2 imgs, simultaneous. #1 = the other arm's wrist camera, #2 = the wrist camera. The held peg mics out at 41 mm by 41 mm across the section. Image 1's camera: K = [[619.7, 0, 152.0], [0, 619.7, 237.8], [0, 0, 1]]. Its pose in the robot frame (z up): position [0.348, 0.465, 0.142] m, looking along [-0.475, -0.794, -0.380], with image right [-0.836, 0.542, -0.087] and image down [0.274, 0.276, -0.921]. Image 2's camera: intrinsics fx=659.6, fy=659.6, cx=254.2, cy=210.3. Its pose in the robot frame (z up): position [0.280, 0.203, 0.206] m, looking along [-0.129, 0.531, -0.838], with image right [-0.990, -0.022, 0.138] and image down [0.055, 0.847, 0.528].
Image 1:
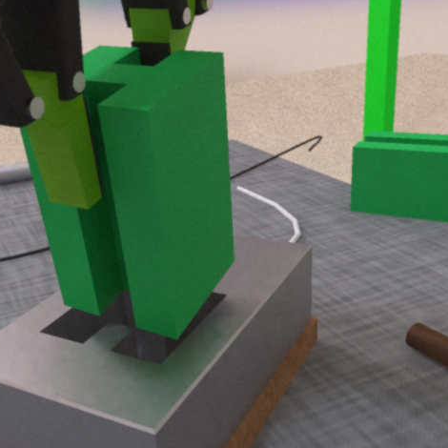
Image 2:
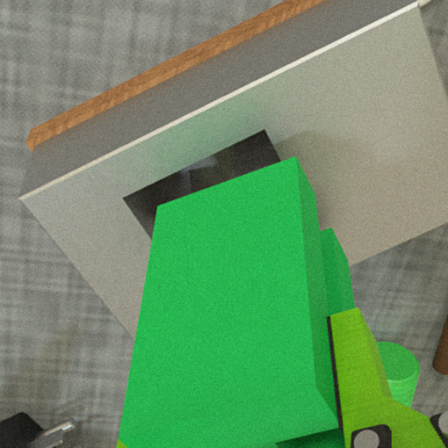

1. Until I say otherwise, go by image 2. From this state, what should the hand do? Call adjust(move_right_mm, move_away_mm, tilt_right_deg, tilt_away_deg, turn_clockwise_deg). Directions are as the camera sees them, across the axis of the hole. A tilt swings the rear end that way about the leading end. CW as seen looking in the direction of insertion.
adjust(-7.4, -0.5, 9, -7, 0)
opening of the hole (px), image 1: [136, 312]
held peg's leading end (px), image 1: [151, 282]
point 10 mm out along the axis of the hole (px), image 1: [133, 285]
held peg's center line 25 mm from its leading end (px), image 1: [141, 217]
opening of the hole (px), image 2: [227, 222]
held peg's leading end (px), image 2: [256, 233]
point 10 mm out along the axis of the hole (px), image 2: [231, 241]
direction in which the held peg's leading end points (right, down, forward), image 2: [0.00, -0.65, 0.76]
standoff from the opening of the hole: 8.1 mm
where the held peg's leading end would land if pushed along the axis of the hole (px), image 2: [252, 218]
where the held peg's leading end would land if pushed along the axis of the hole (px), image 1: [153, 304]
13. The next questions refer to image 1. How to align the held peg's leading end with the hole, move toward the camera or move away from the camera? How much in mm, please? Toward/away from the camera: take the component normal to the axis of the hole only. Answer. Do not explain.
4.4 mm toward
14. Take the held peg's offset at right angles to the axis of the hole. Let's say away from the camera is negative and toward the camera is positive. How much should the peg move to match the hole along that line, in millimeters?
+4.4 mm
